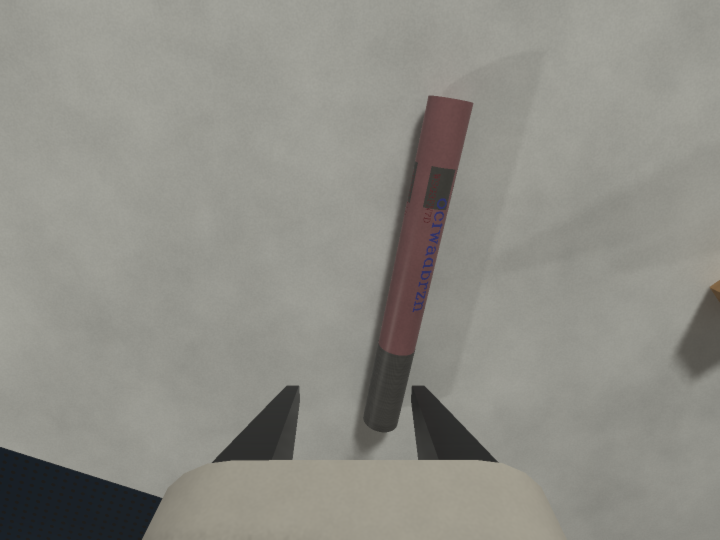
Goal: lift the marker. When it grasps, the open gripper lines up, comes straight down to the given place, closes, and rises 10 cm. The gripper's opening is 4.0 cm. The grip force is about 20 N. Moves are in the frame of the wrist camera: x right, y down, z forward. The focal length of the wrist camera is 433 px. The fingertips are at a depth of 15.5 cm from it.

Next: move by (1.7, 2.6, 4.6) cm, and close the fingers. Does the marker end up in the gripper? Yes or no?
Yes

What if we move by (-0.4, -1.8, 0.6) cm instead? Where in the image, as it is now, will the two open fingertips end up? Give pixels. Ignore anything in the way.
(290, 340) and (398, 340)
